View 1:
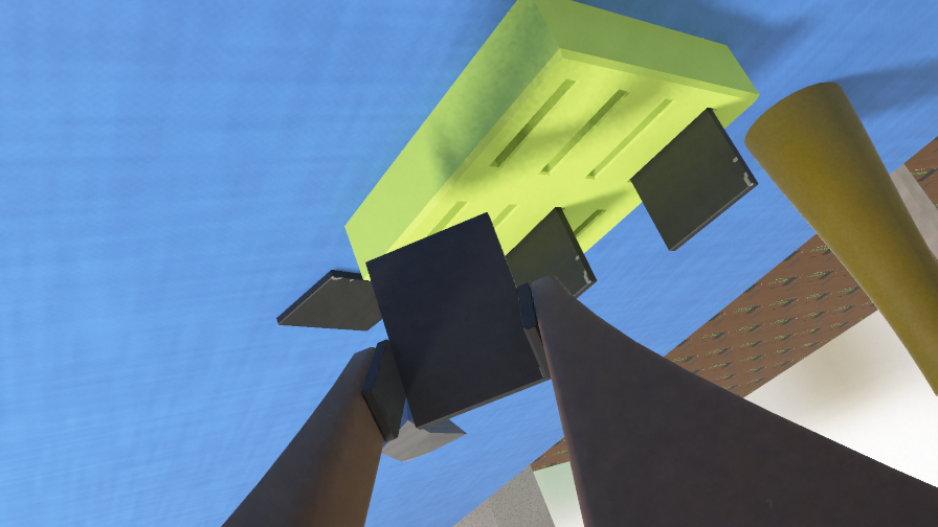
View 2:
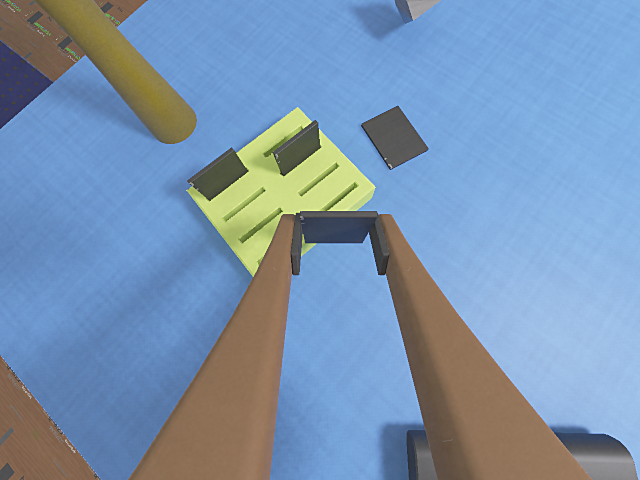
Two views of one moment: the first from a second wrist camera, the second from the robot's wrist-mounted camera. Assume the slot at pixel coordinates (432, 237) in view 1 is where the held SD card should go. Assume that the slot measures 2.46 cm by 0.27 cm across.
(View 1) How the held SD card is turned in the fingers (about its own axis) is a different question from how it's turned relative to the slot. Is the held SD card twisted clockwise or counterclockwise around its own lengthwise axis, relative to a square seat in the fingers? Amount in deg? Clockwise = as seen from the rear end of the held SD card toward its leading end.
0 deg

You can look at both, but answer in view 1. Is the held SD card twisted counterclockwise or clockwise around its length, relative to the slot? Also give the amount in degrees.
40 deg clockwise

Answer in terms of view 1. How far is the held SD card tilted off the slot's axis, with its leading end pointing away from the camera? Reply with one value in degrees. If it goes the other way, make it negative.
-3

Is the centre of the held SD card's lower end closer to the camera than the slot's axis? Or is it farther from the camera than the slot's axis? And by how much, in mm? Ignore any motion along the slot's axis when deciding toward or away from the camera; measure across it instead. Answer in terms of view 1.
23 mm closer

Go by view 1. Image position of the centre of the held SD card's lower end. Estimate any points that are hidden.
(427, 238)

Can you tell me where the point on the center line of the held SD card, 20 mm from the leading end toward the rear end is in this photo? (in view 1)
(461, 338)

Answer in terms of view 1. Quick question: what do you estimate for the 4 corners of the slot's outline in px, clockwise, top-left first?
(458, 202), (468, 203), (409, 268), (399, 268)

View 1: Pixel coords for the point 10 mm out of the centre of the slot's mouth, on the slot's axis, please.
(448, 276)

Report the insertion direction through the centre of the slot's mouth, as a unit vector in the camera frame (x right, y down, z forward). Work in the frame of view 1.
[-0.35, -0.83, 0.43]

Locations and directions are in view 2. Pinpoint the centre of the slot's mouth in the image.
(337, 199)

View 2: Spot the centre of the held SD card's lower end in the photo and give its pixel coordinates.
(333, 241)

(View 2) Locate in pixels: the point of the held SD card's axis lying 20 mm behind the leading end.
(336, 226)

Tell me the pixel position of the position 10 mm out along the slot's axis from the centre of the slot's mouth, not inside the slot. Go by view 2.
(337, 190)

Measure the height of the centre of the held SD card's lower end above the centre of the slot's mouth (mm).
12

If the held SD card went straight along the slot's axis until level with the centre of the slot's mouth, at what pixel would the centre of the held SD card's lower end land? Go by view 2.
(333, 246)

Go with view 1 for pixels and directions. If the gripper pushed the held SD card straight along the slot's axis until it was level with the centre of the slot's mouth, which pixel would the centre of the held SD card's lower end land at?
(406, 185)
